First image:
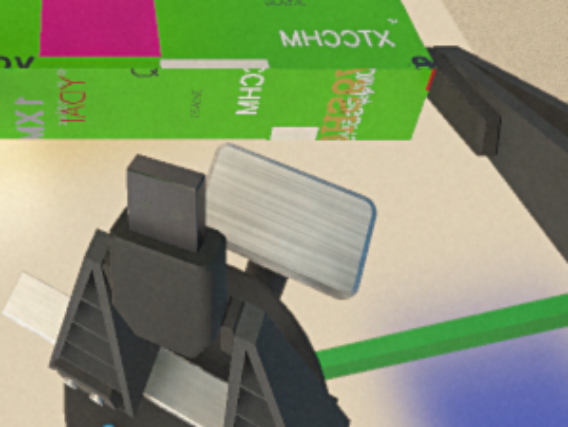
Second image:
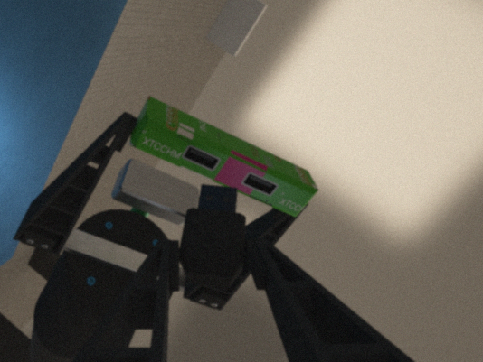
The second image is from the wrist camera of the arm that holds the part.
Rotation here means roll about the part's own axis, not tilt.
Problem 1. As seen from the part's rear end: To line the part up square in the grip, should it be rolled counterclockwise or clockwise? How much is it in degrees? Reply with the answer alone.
clockwise, 1°

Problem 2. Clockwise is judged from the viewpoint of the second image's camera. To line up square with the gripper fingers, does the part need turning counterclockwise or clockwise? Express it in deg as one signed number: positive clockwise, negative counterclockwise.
1

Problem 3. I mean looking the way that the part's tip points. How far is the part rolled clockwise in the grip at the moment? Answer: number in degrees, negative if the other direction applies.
-1
